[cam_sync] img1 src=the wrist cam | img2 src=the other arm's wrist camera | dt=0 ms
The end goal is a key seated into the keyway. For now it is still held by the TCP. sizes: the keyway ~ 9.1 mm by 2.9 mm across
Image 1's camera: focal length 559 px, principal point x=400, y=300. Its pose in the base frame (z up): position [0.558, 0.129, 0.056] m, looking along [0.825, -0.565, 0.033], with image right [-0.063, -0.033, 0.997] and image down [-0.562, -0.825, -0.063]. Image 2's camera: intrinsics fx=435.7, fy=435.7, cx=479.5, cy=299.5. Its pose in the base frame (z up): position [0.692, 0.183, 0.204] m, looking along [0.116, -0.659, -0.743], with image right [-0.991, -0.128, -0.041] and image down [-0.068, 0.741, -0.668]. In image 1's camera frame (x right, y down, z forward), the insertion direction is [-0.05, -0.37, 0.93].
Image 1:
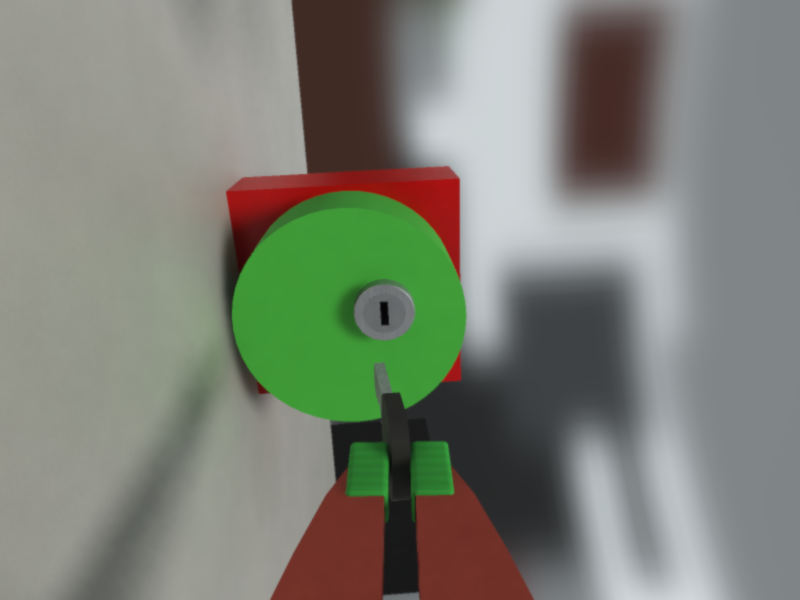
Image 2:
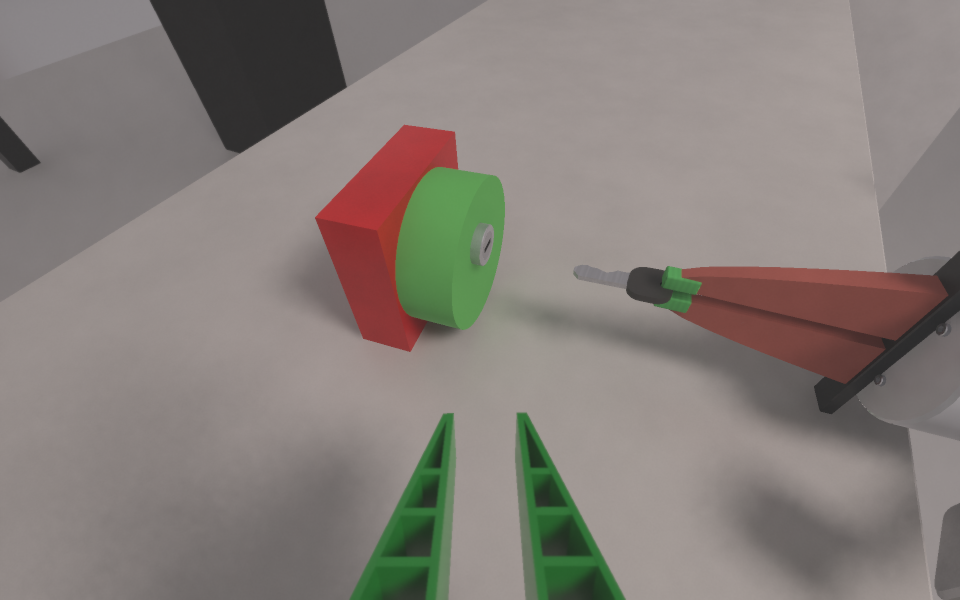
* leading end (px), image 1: x=378, y=373
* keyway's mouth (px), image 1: x=384, y=313
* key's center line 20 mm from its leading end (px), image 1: x=387, y=409
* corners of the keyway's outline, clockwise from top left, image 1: x=379, y=301, x=387, y=301, x=389, y=325, x=381, y=325
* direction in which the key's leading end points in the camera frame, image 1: [-0.13, -0.31, 0.94]
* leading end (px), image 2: x=574, y=270
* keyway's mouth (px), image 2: x=487, y=245
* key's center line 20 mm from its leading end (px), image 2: x=616, y=278
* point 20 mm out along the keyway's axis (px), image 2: x=525, y=253
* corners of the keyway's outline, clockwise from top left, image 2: x=490, y=237, x=490, y=242, x=484, y=253, x=484, y=249
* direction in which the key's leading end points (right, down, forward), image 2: [-0.91, -0.21, 0.35]
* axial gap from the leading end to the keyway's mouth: 45.2 mm
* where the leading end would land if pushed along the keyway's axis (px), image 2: x=486, y=252
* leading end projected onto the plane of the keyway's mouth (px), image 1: x=376, y=308
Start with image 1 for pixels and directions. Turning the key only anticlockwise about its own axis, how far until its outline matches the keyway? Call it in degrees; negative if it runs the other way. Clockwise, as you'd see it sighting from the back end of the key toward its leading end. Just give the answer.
2.0
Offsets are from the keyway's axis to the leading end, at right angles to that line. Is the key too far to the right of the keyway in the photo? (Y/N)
N
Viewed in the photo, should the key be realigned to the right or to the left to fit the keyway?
Right
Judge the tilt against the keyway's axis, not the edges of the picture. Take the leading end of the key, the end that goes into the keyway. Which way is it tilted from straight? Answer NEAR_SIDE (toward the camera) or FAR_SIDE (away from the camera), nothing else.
FAR_SIDE
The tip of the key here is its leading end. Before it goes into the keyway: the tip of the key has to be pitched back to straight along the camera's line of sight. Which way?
Toward the lens
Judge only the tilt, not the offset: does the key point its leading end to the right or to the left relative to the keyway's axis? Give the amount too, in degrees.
4.8° left
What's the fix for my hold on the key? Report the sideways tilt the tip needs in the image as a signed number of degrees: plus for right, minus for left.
4.8°
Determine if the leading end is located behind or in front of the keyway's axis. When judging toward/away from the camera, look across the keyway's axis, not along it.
in front
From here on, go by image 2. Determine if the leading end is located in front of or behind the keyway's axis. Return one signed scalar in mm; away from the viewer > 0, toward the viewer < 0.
0.4
